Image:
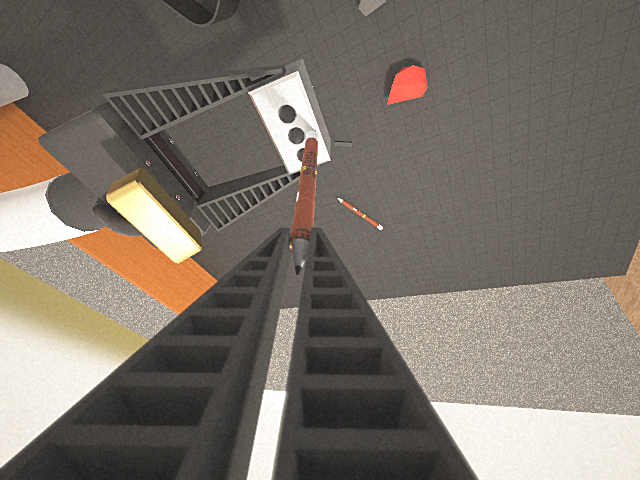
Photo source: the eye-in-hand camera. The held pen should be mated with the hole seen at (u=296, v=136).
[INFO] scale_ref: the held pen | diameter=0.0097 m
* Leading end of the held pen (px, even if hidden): (312, 136)
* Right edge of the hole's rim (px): (304, 138)
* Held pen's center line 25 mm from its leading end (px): (310, 151)
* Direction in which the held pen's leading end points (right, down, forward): [0.02, -0.69, 0.72]
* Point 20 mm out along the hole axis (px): (293, 148)
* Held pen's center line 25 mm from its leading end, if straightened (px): (310, 151)
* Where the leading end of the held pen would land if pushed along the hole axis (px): (312, 136)
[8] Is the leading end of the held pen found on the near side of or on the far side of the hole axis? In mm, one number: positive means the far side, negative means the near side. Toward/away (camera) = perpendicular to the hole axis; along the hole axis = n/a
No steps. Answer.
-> -3
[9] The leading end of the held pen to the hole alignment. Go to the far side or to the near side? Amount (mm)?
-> Far side, 3 mm
